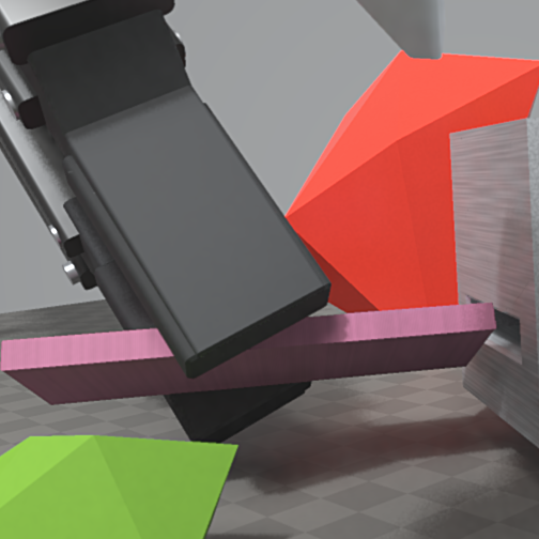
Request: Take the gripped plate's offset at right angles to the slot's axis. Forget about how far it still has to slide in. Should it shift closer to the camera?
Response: Yes
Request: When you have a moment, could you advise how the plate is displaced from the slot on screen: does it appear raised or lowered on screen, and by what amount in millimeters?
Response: Lowered, 1.5 mm
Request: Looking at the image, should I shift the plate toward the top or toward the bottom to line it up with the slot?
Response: Shift it toward the top of the image.
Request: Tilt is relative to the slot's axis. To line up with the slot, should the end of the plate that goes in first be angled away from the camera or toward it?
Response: away
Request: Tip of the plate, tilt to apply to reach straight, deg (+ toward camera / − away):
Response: -4°
